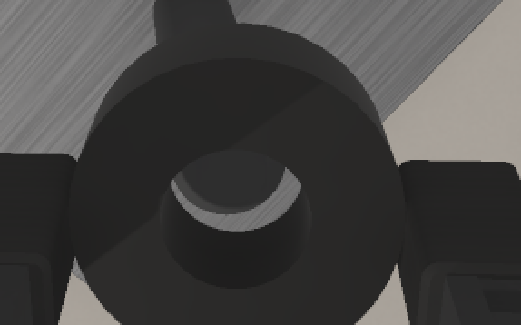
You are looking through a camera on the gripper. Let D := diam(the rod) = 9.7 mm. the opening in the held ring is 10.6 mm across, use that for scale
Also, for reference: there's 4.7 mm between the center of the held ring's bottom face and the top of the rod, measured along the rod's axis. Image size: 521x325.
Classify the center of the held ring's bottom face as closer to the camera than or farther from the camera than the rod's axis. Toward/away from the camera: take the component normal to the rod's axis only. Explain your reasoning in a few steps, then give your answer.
Leading end at [236, 169], rod at [230, 169]
Gap along the axis ≈ 4.7 mm
Pushed straight on, it lands at [230, 148]
Its miss has a component of 20.8 px closer to the camera
Scale that way ≈ 11.23 px/mm
Offset = 20.8 / 11.23 = 1.9 mm
Answer: Closer
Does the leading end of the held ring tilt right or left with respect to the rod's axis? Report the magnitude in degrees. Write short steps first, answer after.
Leading end at [236, 169]
10 mm back along its center line: [235, 219]
If it were straight, that would be at [249, 221]
The difference has a component of 13.5 px left
At about 14.22 px/mm, that's 13.5 / 14.22 = 0.9 mm
Its back end leans asin(0.9 / 10) = 5° that way, so its leading end points right
Answer: Right, 5°
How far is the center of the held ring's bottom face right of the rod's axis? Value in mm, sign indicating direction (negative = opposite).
0.4
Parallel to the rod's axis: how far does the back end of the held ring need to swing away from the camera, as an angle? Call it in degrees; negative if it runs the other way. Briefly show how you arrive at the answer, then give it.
Leading end at [236, 169]
10 mm back along its center line: [235, 219]
If it were straight, that would be at [249, 221]
The difference has a component of 5.4 px closer to the camera
At about 12.91 px/mm, that's 5.4 / 12.91 = 0.4 mm
Its back end leans asin(0.4 / 10) = 2° that way, so its leading end points farther from the camera
Answer: 2
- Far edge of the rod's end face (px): [238, 202]
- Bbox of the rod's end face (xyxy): [194, 135, 266, 203]
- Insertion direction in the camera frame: [-0.04, -0.36, 0.93]
